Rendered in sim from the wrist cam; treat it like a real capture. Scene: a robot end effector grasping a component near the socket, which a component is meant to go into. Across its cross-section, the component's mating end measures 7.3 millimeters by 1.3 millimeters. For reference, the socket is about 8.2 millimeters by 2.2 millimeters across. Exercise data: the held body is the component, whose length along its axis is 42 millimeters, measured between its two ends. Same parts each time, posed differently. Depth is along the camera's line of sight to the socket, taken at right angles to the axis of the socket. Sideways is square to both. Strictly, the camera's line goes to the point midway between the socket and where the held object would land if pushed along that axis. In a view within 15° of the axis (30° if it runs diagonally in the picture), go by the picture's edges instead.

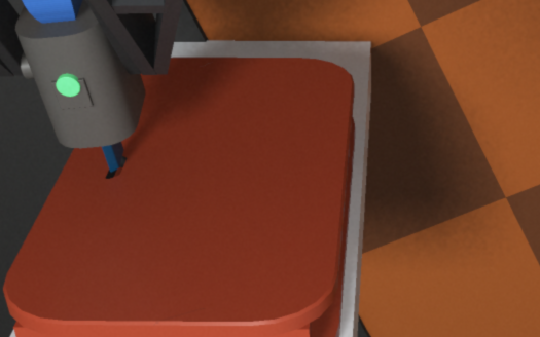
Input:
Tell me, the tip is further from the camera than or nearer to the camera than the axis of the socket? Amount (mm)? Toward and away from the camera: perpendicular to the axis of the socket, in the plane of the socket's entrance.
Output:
further, 1.2 mm
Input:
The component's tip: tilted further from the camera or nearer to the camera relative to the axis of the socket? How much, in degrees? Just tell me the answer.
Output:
further, 7°
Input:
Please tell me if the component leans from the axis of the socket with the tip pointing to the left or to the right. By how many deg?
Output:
right, 7°
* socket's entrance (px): (117, 166)

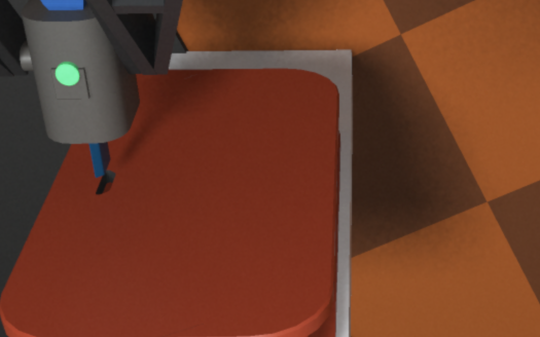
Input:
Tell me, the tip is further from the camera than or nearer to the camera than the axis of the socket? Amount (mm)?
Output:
0.0 mm
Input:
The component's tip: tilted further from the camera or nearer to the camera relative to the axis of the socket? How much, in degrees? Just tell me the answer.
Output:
0°
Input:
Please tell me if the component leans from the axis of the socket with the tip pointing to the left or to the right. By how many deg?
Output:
0°
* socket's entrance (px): (106, 182)

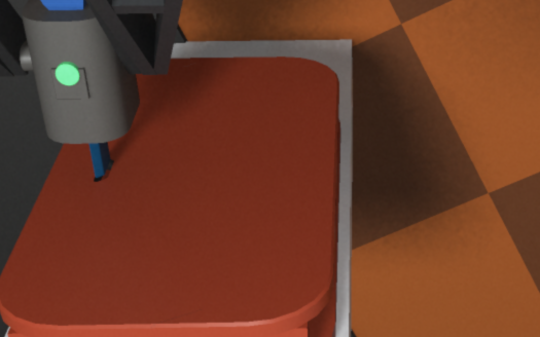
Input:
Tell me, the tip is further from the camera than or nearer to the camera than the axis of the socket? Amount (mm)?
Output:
0.0 mm
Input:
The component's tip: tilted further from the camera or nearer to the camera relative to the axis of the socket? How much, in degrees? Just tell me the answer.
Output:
0°
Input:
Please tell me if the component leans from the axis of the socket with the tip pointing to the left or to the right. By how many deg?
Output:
0°
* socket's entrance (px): (104, 169)

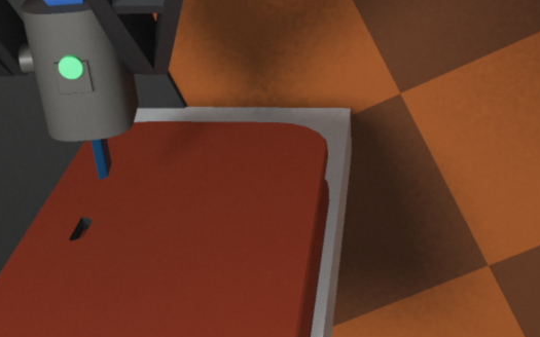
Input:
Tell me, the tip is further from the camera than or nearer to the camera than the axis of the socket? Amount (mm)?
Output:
further, 2.7 mm
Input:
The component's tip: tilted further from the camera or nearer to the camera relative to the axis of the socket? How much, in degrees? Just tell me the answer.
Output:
nearer, 1°
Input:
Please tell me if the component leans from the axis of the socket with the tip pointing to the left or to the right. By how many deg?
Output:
right, 2°
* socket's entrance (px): (81, 228)

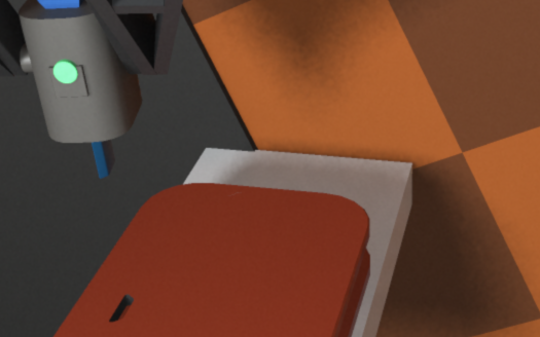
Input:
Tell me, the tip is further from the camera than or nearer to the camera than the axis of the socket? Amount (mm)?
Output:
further, 3.1 mm
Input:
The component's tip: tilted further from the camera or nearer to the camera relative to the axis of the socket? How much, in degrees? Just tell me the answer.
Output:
nearer, 2°
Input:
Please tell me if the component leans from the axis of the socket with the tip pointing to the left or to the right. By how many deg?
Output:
right, 2°
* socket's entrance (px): (122, 308)

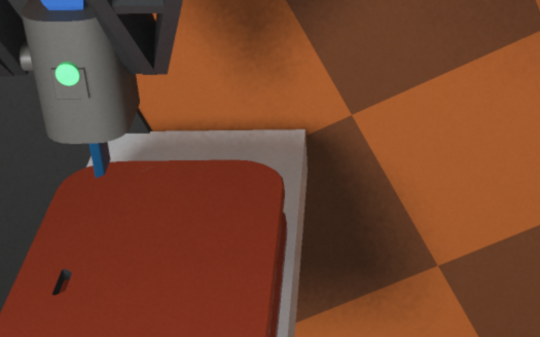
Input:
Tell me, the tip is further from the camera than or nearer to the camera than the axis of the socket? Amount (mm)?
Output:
nearer, 7.3 mm
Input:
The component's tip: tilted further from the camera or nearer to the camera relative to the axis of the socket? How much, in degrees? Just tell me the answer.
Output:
0°
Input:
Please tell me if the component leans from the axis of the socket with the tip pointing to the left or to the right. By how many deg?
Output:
0°
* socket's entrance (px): (62, 281)

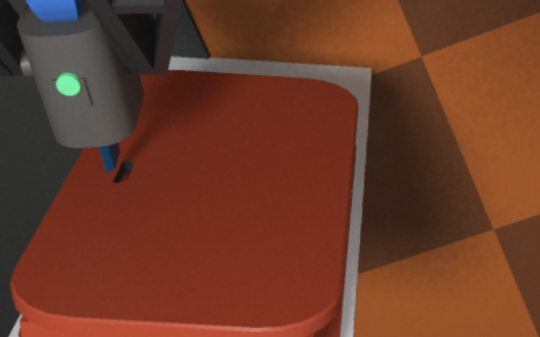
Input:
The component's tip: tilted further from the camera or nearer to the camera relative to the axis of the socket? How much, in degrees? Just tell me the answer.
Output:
further, 8°
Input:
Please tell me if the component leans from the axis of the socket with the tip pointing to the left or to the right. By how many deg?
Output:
right, 9°
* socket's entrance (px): (124, 171)

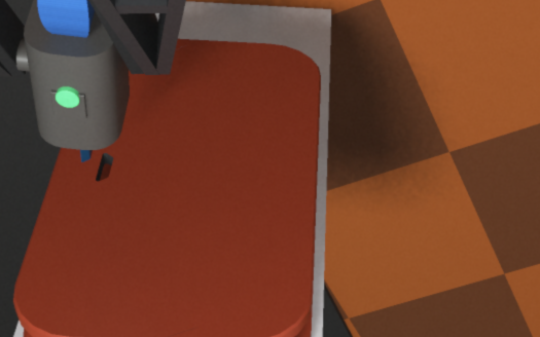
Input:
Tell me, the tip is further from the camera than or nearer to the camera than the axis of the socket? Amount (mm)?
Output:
nearer, 6.4 mm
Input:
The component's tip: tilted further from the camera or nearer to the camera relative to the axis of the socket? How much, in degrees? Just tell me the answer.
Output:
further, 10°
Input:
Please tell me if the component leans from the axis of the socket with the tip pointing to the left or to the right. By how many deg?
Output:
left, 2°
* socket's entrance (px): (105, 167)
